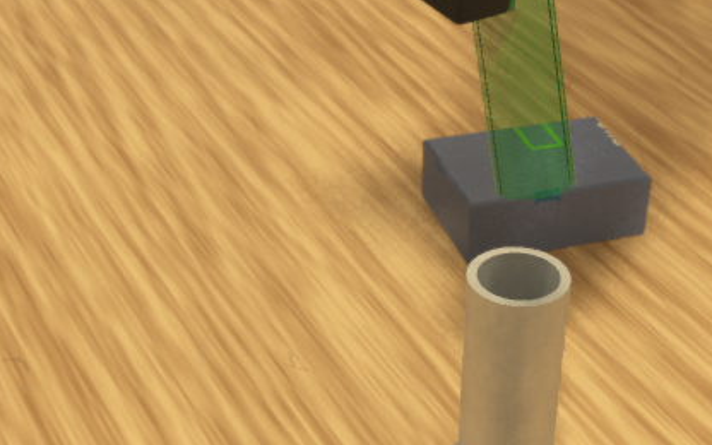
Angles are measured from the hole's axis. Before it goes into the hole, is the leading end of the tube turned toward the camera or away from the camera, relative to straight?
toward
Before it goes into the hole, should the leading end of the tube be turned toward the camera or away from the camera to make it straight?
away
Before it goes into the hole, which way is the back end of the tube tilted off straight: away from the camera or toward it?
The back end is tilted 14° away from the camera.
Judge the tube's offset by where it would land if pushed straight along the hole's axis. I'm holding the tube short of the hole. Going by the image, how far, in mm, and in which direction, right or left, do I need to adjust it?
1.3 mm, left
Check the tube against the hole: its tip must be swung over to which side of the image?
Left
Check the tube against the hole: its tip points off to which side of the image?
Right
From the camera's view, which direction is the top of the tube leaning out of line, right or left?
Left
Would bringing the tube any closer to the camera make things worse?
No
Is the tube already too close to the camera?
No
